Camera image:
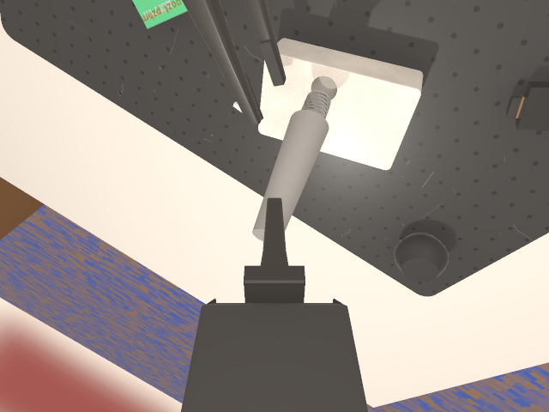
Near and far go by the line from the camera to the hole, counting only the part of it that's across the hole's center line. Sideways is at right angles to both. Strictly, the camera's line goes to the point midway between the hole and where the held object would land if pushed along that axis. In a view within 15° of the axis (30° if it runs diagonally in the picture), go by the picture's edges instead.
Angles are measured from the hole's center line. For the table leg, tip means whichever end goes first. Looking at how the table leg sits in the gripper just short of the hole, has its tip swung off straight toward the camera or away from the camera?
Its tip has swung 17° toward the camera.
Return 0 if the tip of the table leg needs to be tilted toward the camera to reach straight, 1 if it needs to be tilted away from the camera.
1
